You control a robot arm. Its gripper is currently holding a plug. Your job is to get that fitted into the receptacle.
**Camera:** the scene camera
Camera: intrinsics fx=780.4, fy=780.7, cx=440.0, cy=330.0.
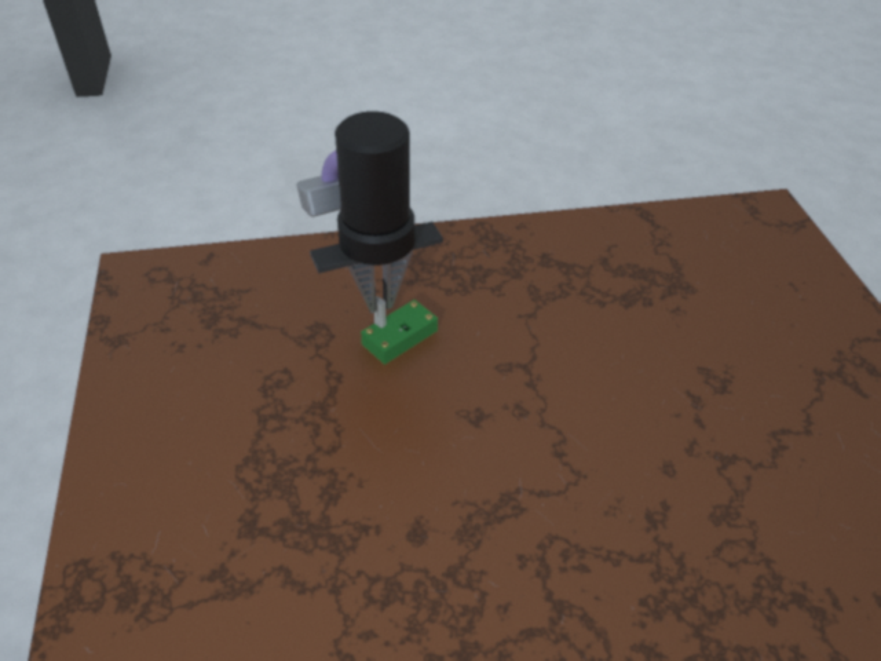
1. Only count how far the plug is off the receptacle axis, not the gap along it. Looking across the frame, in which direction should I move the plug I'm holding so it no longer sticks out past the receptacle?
To the right.

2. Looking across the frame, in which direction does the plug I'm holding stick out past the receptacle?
To the left.

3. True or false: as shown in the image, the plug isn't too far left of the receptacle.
False

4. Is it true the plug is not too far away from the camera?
No

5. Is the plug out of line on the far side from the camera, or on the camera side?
On the far side from the camera, 4.0 mm.

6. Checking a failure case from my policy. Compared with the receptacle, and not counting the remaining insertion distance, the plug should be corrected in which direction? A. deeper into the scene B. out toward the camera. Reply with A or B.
B
